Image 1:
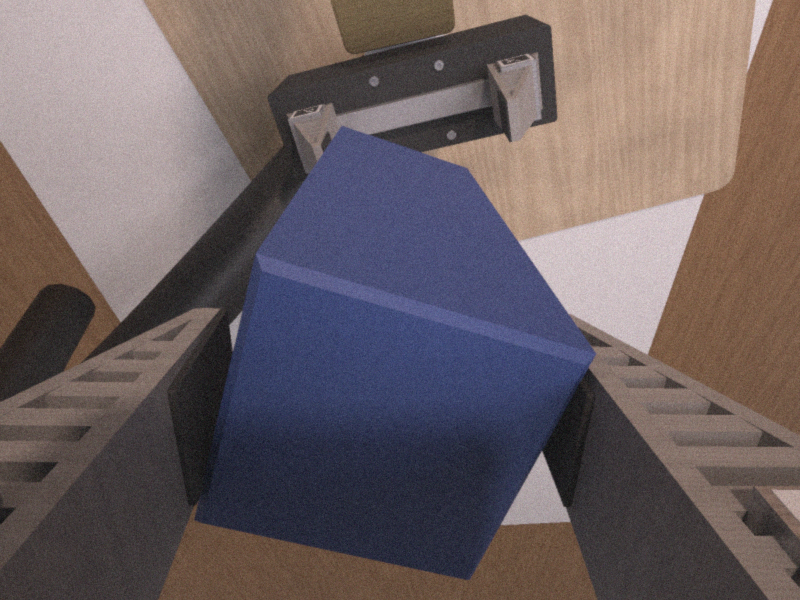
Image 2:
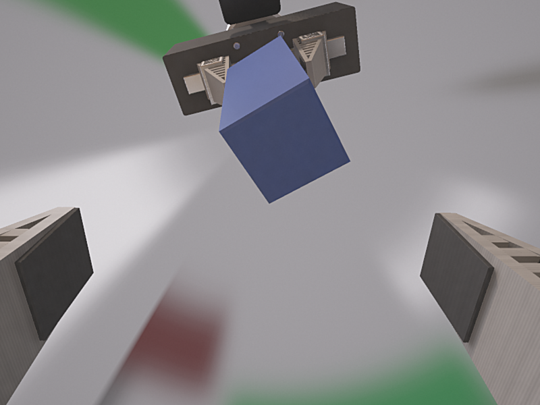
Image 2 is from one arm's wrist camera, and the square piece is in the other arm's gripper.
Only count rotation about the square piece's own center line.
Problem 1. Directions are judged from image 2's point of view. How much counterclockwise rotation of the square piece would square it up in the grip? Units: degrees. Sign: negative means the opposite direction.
-16.9
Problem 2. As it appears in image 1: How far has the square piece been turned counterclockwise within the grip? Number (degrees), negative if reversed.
-16.9
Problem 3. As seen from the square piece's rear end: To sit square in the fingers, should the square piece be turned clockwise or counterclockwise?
counterclockwise
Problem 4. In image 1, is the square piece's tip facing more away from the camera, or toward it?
away
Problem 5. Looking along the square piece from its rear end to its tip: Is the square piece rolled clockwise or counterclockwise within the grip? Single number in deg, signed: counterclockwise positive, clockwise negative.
-16.9
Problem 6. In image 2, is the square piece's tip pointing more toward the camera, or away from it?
toward
